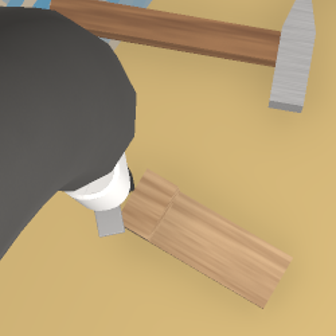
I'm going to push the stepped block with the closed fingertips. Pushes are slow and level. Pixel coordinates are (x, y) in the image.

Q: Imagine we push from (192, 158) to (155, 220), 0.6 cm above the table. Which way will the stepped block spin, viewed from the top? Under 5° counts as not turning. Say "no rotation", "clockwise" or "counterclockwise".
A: counterclockwise
